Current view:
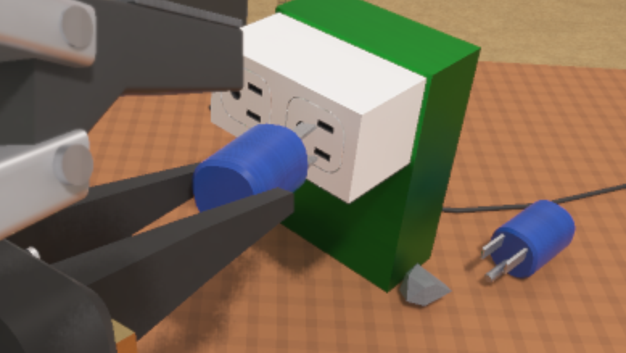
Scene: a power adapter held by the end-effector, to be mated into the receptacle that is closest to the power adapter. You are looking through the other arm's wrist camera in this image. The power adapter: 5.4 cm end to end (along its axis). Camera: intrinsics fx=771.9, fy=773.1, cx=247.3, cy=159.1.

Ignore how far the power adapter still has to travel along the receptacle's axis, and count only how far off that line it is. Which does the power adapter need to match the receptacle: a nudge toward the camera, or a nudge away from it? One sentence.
It needs a nudge away from the camera.
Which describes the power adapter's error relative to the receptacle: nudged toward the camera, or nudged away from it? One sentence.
It's nudged toward the camera.
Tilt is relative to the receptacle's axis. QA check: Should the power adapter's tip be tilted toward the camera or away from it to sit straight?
The tip should be tilted 16° toward the camera.
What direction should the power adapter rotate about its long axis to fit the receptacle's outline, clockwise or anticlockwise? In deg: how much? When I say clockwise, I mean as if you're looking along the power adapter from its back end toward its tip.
Clockwise, 13°
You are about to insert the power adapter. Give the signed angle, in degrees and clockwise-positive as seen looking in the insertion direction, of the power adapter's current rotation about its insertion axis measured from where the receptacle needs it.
-13°
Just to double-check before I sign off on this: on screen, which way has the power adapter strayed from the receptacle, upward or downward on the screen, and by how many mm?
Upward, 2 mm
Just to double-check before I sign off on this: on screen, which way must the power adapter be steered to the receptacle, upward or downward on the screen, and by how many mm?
Downward, 2 mm
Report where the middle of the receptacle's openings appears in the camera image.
(313, 135)
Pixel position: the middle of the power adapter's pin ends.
(297, 139)
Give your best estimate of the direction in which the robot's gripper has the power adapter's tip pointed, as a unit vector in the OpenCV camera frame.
[0.49, -0.37, 0.79]
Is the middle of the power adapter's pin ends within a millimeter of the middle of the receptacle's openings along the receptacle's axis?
No
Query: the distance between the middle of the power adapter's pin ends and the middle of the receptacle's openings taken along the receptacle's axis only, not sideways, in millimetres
10 mm
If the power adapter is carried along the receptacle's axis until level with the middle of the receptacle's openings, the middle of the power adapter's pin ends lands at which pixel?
(314, 130)
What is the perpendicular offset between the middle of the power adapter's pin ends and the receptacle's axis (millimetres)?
2 mm
